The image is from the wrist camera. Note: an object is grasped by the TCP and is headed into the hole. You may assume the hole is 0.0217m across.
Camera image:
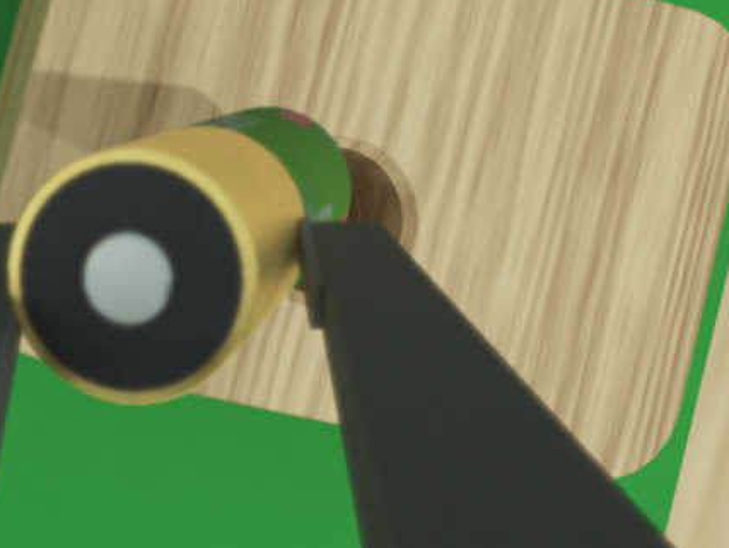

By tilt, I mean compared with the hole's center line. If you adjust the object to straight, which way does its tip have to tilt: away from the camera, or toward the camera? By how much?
Toward the camera, 24 degrees

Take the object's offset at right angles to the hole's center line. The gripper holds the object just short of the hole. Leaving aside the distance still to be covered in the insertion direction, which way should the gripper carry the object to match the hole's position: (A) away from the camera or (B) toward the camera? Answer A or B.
A

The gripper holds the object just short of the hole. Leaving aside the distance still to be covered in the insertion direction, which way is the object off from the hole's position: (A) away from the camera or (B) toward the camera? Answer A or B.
B

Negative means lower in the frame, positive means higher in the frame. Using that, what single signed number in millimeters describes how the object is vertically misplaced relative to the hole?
+2 mm

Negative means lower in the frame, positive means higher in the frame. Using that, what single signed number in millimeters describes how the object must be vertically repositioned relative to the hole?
-2 mm

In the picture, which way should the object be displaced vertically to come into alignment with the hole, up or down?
Down

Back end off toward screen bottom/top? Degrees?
Toward screen bottom, 9°

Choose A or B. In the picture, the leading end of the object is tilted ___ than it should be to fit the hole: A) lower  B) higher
B
